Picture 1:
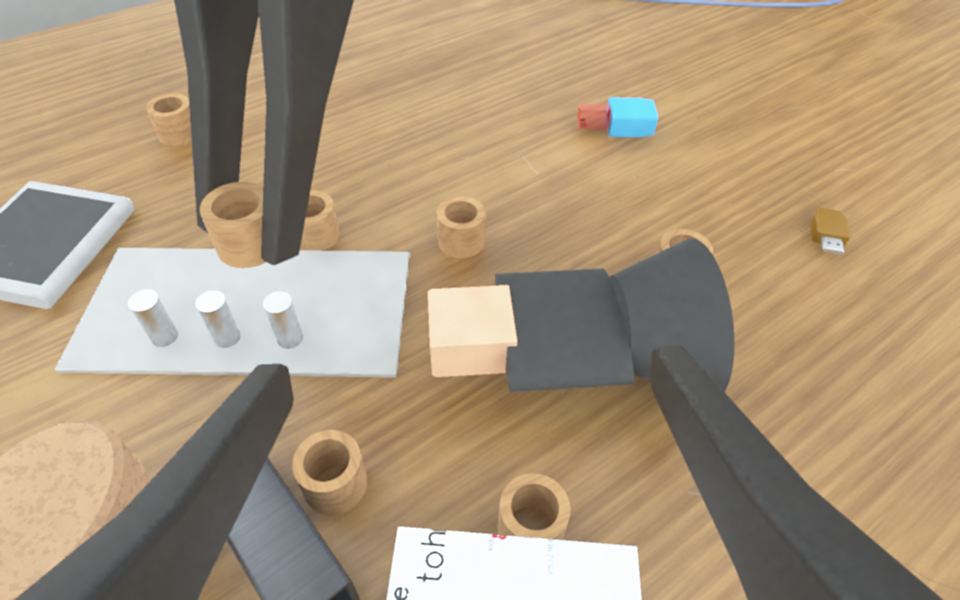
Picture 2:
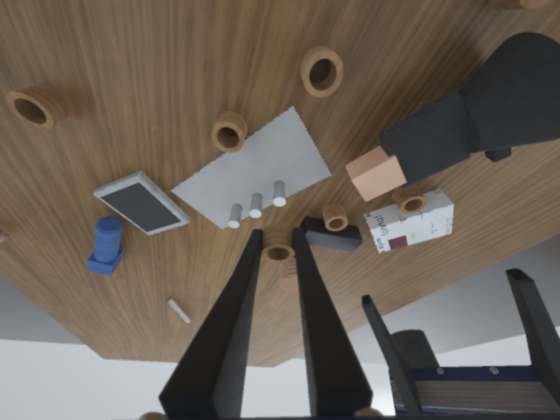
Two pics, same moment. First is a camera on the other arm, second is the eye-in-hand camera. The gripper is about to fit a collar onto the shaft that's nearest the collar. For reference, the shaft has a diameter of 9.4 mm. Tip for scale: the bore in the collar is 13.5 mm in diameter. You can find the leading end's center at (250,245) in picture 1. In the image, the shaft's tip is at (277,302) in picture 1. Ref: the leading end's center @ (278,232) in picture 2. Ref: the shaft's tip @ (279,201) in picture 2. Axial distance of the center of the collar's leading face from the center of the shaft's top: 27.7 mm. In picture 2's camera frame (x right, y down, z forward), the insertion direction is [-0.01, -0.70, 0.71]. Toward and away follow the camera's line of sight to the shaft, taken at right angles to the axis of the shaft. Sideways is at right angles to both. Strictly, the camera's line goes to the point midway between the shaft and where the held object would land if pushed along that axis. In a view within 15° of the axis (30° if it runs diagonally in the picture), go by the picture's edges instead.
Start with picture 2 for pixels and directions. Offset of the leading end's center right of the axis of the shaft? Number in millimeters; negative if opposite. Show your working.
Leading end at (278,232), shaft at (279,201)
Gap along the axis ≈ 27.7 mm
Pushed straight on, it lands at (278,203)
Its miss has a component of 1.6 px left
Scale that way ≈ 1.33 px/mm
Offset = 1.6 / 1.33 = 1.2 mm
Final answer: -1.2

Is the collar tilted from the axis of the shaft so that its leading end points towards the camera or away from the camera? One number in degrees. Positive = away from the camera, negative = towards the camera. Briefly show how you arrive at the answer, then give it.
If it were straight, the collar would be seen about 51° from end-on
It's seen about 51° from end-on
Its back end leans 51 - 51 = 0°
Final answer: 0

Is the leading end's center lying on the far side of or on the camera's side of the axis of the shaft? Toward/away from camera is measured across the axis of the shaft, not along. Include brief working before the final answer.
Picture 2: leading end at (278,232), shaft at (279,201)
Picture 1: leading end at (250,245), shaft at (277,302)
Let g be the gap along the axis, d the offset away from picture 2's camera, and s the offset to the right in picture 2
s ≈ -1.2 mm
In picture 2 it looks 19.8 mm out along the axis: 0.67 g + 0.74 d = 19.8
In picture 1 it looks 18.9 mm out along the axis: 0.68 g - 0.38 d - 0.63 s = 18.9
Solving: g = 27.6 mm, d = 1.7 mm
Final answer: far side
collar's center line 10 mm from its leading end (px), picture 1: (241,221)
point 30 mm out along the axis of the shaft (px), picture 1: (255,238)
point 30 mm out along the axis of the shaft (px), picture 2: (279,233)
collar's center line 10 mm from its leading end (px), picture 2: (278,244)
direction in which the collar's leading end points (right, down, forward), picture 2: [-0.01, -0.70, 0.72]
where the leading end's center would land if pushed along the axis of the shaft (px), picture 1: (271,303)

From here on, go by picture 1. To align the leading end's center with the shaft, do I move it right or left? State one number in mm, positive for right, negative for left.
2.0

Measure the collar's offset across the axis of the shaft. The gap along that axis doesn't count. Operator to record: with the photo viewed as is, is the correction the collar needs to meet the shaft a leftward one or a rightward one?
Rightward
